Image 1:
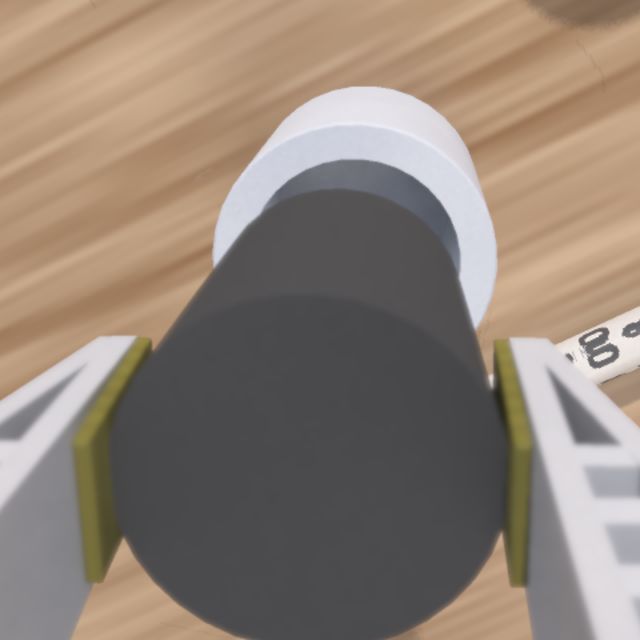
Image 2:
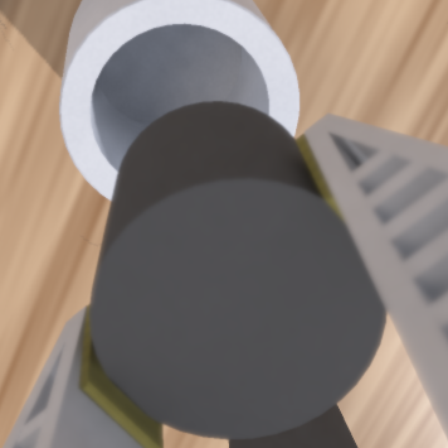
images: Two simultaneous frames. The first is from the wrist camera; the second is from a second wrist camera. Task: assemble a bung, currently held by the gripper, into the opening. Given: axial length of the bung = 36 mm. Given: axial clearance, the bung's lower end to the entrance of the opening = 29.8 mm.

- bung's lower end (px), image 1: (339, 306)
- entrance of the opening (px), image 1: (354, 262)
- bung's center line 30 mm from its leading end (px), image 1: (315, 441)
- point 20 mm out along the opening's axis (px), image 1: (346, 310)
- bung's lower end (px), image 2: (213, 195)
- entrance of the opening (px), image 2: (179, 112)
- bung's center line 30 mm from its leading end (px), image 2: (232, 290)
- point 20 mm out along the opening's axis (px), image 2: (189, 153)
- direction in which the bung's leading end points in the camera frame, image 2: [0.00, -0.36, 0.93]
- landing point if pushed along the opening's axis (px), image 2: (195, 127)
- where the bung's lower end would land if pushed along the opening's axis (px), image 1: (353, 236)

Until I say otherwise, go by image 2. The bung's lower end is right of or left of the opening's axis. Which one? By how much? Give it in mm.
right, 2 mm

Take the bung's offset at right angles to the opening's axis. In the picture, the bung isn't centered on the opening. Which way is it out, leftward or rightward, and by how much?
Rightward, 2 mm

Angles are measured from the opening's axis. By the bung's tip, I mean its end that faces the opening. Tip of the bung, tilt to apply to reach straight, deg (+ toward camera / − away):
2.5°

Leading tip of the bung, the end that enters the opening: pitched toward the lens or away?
Away

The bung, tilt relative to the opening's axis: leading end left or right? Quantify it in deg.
right, 1.3°

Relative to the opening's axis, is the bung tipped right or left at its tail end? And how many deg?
left, 1.3°

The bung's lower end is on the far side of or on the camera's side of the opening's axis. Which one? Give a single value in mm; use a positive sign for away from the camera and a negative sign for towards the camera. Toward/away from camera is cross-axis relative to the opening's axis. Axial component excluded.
+4

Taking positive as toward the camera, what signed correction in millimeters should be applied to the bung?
+4 mm

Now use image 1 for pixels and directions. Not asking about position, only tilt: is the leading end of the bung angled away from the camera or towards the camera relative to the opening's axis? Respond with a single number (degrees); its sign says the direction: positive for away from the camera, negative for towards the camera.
-2.8
